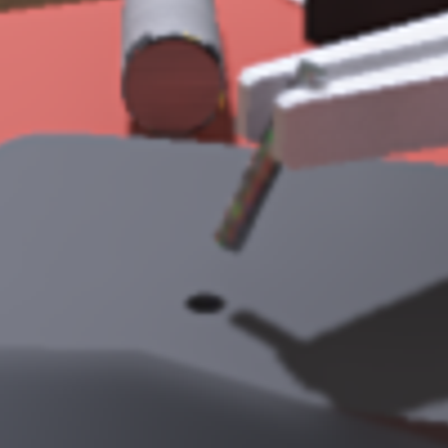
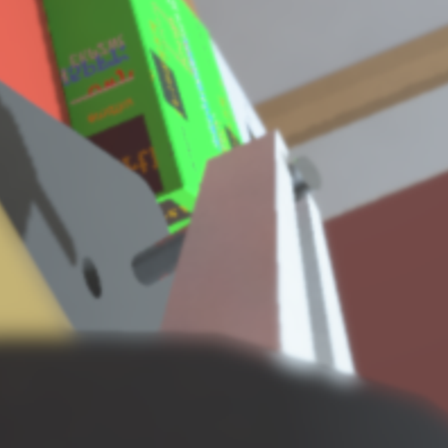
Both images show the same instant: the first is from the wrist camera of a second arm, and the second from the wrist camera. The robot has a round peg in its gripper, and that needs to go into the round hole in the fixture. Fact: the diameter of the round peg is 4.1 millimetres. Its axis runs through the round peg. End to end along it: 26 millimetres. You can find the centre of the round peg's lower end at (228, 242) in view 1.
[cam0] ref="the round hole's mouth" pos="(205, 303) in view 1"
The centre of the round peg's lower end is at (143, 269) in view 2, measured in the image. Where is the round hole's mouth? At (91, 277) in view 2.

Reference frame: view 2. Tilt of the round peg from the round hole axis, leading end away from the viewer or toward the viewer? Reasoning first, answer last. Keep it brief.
If it were straight, the round peg would be seen about 73° from end-on
It's seen about 51° from end-on
Its rear end leans 73 - 51 = 22° toward the viewer, so its leading end points away from the viewer
So: away
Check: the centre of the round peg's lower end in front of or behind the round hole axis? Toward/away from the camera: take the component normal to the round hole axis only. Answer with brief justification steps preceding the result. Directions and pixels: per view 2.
View 2: leading end at (143, 269), round hole at (91, 277)
View 1: leading end at (228, 242), round hole at (205, 303)
Let g be the gap along the axis, d the offset away from view 2's camera, and s the offset downward in view 2
s ≈ 1.5 mm
In view 2 it looks 6.1 mm out along the axis: 0.94 g + 0.33 d = 6.1
In view 1 it looks 2.8 mm across the axis (right is positive): -0.99 d - 0.11 s = 2.8
Solving: g = 7.5 mm, d = -3.0 mm
So: in front
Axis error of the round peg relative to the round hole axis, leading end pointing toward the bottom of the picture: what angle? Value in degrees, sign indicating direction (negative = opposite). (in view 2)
+6
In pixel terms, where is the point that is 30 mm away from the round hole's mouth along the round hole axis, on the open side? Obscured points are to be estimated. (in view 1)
(209, 78)
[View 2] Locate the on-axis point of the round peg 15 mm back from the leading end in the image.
(234, 216)
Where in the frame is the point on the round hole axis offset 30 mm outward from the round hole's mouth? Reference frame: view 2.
(312, 187)
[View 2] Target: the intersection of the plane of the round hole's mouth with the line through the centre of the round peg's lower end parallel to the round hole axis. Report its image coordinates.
(88, 292)
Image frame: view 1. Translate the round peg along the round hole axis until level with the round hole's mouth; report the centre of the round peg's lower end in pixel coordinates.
(227, 297)
